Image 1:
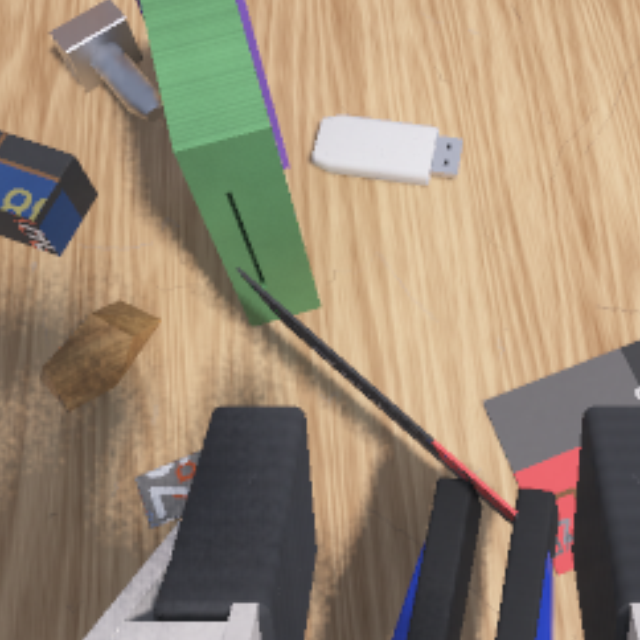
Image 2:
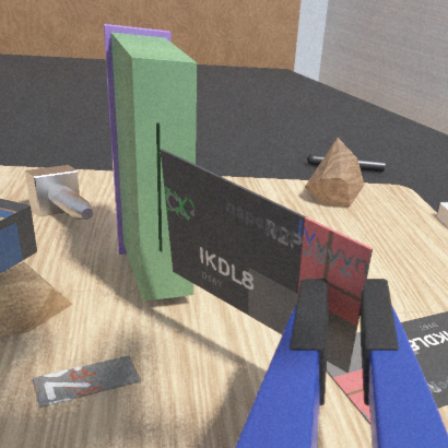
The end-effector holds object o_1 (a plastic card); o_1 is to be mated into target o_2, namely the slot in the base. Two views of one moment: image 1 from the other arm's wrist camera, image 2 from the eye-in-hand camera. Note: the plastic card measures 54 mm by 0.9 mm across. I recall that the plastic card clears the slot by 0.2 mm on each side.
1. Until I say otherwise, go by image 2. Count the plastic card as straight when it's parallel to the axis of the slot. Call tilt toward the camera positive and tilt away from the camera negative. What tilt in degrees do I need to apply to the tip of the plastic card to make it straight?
-18°
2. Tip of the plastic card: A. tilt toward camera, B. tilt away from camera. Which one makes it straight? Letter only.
B
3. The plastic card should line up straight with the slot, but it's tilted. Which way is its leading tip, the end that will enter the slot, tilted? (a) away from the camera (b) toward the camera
b
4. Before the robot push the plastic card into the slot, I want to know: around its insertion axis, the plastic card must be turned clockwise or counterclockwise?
Clockwise
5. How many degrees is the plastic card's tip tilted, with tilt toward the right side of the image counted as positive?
-27°
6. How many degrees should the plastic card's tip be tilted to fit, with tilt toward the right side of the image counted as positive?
27°
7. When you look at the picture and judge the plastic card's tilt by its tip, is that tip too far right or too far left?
The tip is too far left.
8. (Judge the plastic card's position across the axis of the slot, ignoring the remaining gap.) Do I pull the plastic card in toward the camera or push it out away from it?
Pull it in toward the camera, 3 mm.
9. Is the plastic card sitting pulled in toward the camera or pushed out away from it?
Pushed out away from the camera, 3 mm.
